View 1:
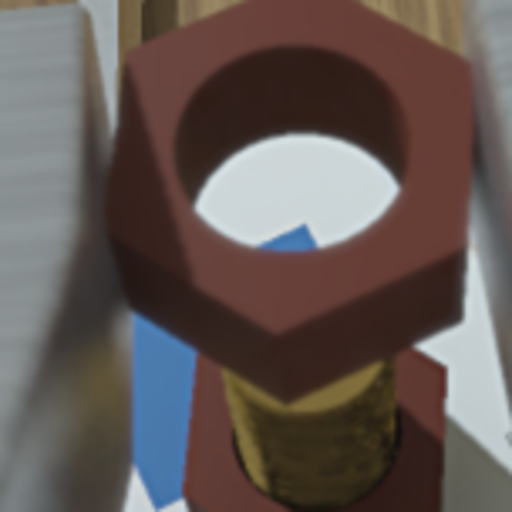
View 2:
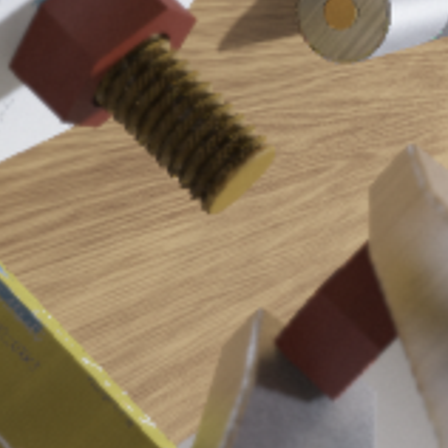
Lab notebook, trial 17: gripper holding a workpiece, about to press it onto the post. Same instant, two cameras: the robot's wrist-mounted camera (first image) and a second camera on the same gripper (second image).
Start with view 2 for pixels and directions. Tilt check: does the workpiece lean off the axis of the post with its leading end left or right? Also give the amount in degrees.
Left, 1°

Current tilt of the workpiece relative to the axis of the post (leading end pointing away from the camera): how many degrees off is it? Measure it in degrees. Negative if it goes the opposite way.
-2
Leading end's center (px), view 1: (300,229)
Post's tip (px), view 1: (306,333)
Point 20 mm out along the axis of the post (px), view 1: (291,205)
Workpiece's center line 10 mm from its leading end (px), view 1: (291,146)
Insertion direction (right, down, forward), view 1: [0.04, 0.46, 0.89]
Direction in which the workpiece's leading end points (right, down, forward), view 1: [0.05, 0.49, 0.87]
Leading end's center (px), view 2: (335,278)
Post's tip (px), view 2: (243,182)
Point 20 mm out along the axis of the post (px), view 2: (358,298)
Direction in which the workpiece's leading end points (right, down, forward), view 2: [-0.71, -0.69, 0.10]
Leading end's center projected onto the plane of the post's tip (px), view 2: (241,184)
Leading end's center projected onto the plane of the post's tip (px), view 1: (310,331)

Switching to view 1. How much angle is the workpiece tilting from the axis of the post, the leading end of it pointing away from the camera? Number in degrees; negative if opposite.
-3

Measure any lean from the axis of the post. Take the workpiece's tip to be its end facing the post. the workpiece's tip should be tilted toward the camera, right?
no
